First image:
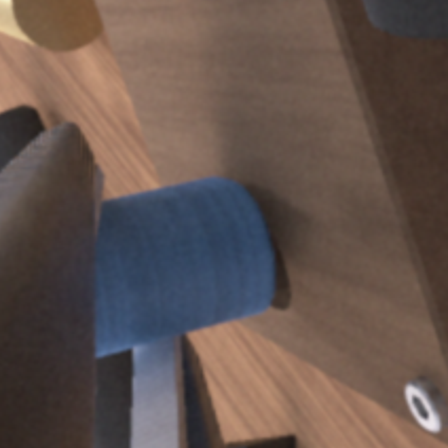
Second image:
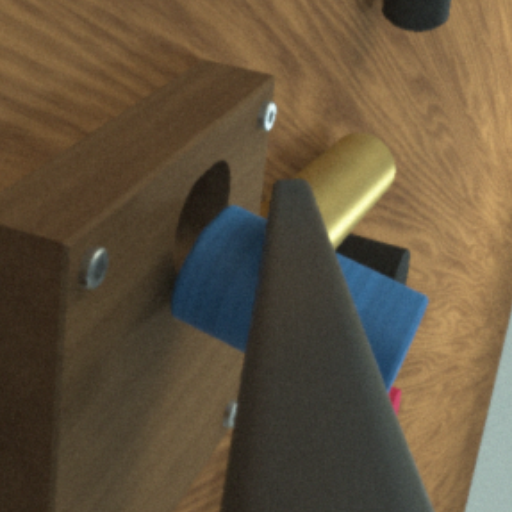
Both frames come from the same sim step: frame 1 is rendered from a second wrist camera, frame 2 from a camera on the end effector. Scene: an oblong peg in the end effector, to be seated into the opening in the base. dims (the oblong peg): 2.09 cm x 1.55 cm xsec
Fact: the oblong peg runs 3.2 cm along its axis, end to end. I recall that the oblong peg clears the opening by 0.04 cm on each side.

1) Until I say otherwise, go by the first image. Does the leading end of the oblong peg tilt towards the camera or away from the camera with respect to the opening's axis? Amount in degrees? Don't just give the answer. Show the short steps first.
If it were straight, the oblong peg would be seen about 72° from end-on
It's seen about 69° from end-on
Its back end leans 72 - 69 = 3° towards the camera, so its leading end points away from the camera
Final answer: away, 3°
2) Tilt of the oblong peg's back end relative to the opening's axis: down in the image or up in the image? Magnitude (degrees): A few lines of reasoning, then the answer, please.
Leading end at (239, 241)
10 mm back along its center line: (160, 260)
If it were straight, that would be at (164, 276)
The difference has a component of 16.1 px up in the image
At about 8.79 px/mm, that's 16.1 / 8.79 = 1.8 mm
Its back end leans asin(1.8 / 10) = 10° that way, so its leading end points down in the image
Final answer: up, 10°
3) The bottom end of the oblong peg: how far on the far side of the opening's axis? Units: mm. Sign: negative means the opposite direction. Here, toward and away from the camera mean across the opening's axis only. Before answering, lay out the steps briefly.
The first image: leading end at (239, 241), opening at (246, 245)
The second image: leading end at (202, 258), opening at (203, 217)
Let g be the gap along the axis, d the offset away from the first image's camera, and s the offset downward in the first image
s ≈ -0.7 mm
In the first image it looks 0.6 mm out along the axis: 0.95 g + 0.31 d = 0.6
In the second image it looks 5.8 mm across the axis (down is positive): -0.73 d - 0.69 s = 5.8
Solving: g = 3.0 mm, d = -7.3 mm
Final answer: -7.3
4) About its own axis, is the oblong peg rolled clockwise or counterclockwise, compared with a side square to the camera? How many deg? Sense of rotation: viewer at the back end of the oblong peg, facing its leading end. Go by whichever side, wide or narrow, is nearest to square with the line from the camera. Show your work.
Across its leading end, its midline runs from (229, 182) to (248, 301)
Square to the camera, that would run from (224, 182) to (254, 302)
So it's rolled about 13° clockwise
Final answer: clockwise, 13°
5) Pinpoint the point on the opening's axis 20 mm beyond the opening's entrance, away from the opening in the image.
(102, 312)
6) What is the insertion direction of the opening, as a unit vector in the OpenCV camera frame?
[0.88, -0.35, 0.31]
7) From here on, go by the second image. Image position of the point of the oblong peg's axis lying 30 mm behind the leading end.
(387, 349)
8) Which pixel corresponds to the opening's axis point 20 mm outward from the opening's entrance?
(326, 251)
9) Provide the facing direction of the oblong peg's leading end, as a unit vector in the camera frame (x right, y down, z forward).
[-0.89, -0.39, 0.25]
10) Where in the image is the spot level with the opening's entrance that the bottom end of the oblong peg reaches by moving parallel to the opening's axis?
(183, 252)
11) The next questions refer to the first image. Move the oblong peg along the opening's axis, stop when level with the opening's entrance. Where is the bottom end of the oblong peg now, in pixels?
(260, 231)
